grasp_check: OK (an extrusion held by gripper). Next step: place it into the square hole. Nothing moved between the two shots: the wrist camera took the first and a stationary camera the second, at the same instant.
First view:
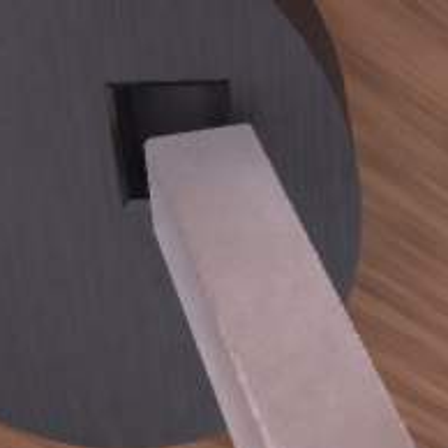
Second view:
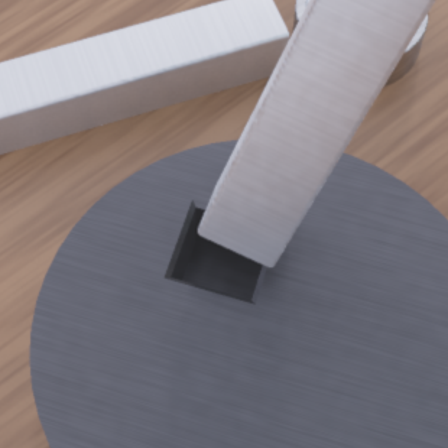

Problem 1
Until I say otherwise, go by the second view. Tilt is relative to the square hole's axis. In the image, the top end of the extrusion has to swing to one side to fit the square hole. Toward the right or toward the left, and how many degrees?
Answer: Toward the left, 17.6°
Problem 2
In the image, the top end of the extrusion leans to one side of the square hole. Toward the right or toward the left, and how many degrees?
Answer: Toward the right, 17.6°
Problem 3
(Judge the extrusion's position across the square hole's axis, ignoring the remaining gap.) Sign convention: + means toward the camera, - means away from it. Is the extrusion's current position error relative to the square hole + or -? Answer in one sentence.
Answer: The error is -.
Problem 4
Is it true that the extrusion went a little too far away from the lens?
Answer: Yes
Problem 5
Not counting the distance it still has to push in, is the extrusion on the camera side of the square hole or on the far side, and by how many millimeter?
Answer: On the far side, 4.3 mm.
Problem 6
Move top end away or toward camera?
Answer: toward
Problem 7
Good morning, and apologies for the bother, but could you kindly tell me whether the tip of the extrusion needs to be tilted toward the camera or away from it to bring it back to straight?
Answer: Away
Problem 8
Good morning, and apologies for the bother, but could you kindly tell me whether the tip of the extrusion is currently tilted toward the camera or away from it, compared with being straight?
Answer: Toward
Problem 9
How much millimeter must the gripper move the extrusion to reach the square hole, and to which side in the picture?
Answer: 4.9 mm to the left
